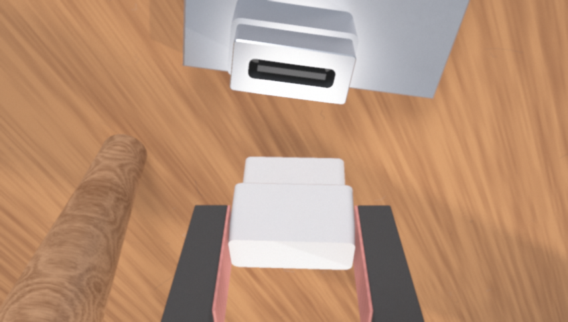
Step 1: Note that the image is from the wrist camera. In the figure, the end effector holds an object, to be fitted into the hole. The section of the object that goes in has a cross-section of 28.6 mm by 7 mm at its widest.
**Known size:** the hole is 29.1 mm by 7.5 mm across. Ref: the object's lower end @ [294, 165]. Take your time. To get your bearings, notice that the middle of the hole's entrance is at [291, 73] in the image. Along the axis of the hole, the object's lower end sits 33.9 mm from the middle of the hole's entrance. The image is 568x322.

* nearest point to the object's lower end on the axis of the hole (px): [291, 132]
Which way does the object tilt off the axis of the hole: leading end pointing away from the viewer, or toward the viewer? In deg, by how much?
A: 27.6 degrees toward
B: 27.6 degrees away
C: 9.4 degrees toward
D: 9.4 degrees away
C
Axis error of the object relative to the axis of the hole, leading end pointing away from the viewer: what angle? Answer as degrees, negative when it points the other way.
-9.4
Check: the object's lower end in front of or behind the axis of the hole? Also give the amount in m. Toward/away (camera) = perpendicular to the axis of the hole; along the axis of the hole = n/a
0.0118 m behind
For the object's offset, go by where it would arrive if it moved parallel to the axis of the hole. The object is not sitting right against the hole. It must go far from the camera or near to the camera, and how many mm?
Near to the camera, by 11.8 mm.
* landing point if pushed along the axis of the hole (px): [294, 104]
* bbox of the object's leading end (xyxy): [246, 156, 343, 173]
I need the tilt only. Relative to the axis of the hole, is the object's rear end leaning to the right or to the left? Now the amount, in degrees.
1.6 degrees left
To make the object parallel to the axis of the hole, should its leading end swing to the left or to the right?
left
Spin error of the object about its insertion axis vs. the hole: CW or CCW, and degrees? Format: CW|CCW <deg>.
CCW 8.6
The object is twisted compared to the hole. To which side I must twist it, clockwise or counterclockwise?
Clockwise
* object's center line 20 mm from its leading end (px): [292, 220]
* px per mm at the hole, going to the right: 3.0
